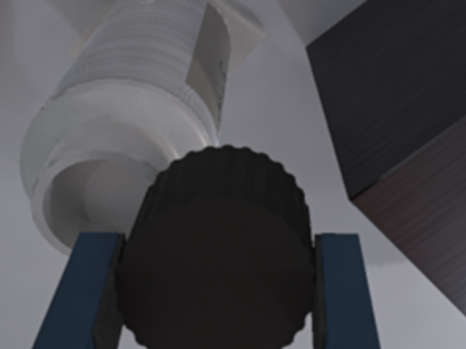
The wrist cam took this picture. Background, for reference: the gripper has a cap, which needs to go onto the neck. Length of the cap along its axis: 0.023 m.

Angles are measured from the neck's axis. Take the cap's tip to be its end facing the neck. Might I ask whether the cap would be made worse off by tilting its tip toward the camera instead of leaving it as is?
No

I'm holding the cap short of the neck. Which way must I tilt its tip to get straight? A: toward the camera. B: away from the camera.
A

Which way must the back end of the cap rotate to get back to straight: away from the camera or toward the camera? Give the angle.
Away from the camera, 6°

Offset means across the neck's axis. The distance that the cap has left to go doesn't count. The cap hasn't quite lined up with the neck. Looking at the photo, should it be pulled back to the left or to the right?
It should be pulled back to the left.

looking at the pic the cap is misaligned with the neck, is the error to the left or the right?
to the right

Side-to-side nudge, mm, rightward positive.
-27.1 mm

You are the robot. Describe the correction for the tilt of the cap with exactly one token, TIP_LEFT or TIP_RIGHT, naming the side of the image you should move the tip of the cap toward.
TIP_LEFT
